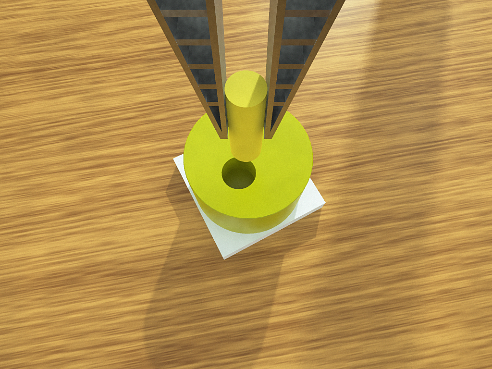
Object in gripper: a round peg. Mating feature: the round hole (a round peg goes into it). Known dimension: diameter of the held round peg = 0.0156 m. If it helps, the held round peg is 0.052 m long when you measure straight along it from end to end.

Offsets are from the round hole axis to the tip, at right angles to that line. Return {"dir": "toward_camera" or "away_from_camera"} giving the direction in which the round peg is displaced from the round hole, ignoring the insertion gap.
{"dir": "away_from_camera"}
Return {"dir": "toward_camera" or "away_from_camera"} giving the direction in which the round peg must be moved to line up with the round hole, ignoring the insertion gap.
{"dir": "toward_camera"}
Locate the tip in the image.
(246, 147)
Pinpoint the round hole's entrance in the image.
(238, 172)
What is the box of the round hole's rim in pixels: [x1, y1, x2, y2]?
[221, 157, 255, 189]
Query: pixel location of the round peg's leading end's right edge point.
(261, 147)
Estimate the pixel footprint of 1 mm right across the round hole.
1.8
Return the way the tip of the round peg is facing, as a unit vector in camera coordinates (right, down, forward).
[0.00, 0.31, 0.95]
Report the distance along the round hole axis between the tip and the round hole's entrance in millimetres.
24.9 mm
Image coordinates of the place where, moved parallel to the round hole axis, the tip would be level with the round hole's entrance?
(246, 165)
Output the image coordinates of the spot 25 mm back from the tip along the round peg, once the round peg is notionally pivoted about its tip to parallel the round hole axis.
(246, 123)
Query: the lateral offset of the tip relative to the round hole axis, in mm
6.0
